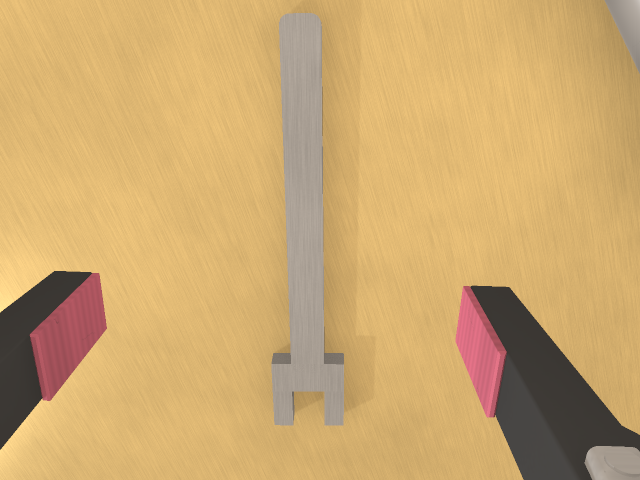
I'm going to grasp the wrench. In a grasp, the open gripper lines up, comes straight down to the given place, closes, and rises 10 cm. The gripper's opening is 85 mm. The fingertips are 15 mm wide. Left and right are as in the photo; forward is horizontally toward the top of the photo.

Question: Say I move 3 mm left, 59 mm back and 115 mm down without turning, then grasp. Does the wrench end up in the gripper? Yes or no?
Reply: Yes

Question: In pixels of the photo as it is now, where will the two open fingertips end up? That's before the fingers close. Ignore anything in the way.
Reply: (212, 297) and (386, 303)

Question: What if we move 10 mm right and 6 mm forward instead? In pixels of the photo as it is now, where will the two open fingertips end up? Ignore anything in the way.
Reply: (140, 279) and (502, 292)

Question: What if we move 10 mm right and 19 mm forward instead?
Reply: (133, 227) and (510, 240)
